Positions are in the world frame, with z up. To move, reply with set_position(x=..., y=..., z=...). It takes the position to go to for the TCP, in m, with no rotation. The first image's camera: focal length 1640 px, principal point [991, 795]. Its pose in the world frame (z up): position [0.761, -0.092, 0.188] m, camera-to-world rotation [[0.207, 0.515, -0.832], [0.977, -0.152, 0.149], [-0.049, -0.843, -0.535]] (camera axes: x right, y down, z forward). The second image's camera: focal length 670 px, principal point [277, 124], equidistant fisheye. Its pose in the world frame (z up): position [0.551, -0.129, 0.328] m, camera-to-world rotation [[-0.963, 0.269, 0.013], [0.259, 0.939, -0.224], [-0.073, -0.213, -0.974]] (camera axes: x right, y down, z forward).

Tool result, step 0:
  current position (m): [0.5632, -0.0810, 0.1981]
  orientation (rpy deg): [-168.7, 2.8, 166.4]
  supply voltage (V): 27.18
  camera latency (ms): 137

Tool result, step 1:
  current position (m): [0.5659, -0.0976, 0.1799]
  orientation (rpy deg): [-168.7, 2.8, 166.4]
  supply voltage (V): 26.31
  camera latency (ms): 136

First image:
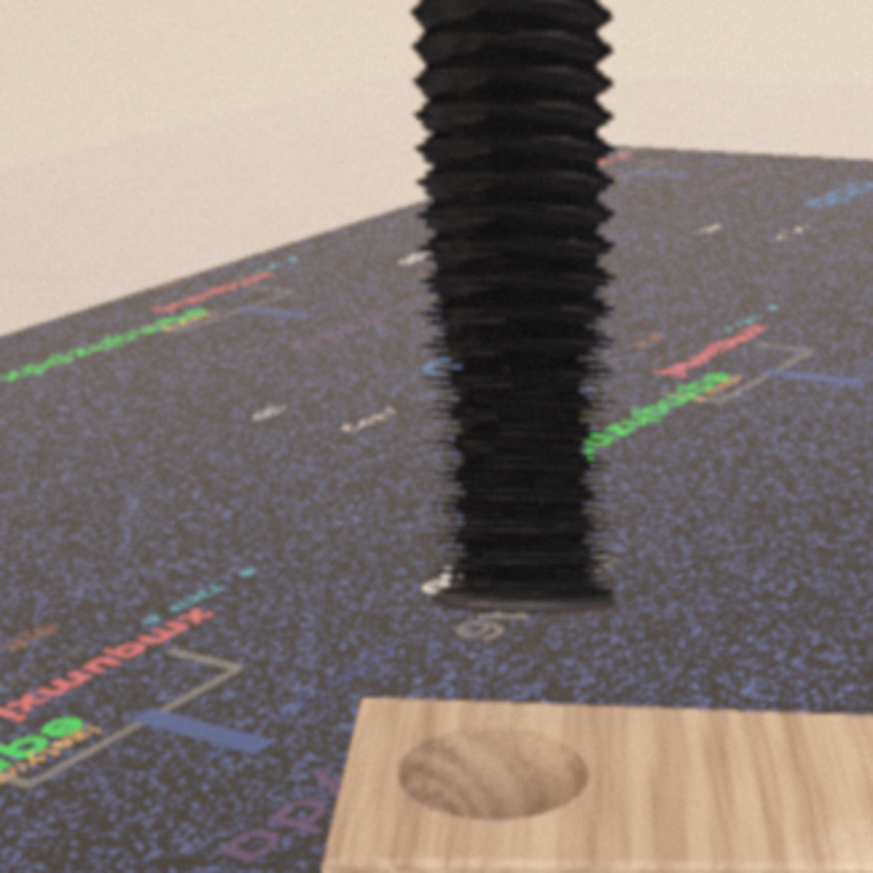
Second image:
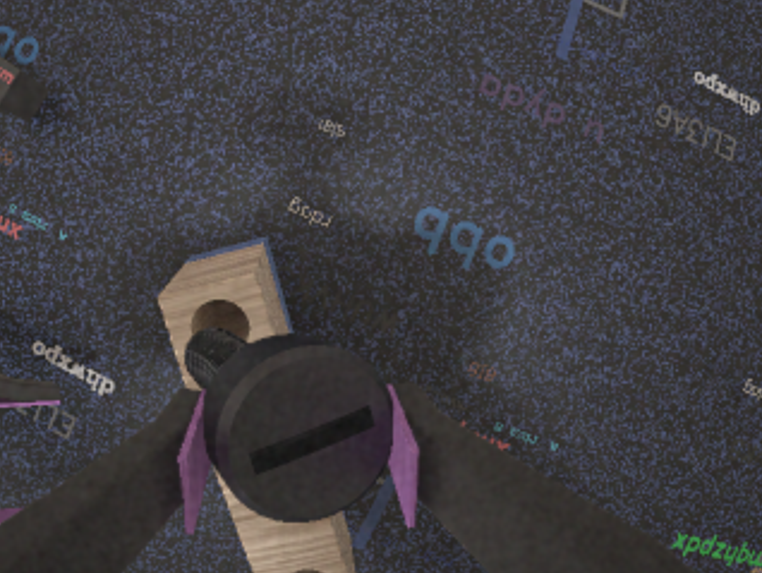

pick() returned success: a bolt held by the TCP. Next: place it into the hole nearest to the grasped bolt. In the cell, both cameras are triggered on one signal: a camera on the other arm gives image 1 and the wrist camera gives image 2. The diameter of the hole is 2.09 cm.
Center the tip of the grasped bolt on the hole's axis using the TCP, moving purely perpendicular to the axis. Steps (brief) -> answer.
Now at [0.5659, -0.0976, 0.1799]
Move by [-0.0011, -0.0031, 0.0006]
x: 0.5659 - 0.0011 = 0.5648
y: -0.0976 - 0.0031 = -0.1007
z: 0.1799 + 0.0006 = 0.1805
Final answer: set_position(x=0.5648, y=-0.1007, z=0.1805)
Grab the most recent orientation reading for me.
[-168.7, 2.8, 166.4]
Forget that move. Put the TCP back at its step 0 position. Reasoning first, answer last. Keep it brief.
Now at [0.5659, -0.0976, 0.1799]
Move by [-0.0027, 0.0166, 0.0182]
x: 0.5659 - 0.0027 = 0.5632
y: -0.0976 + 0.0166 = -0.0810
z: 0.1799 + 0.0182 = 0.1981
Final answer: set_position(x=0.5632, y=-0.0810, z=0.1981)
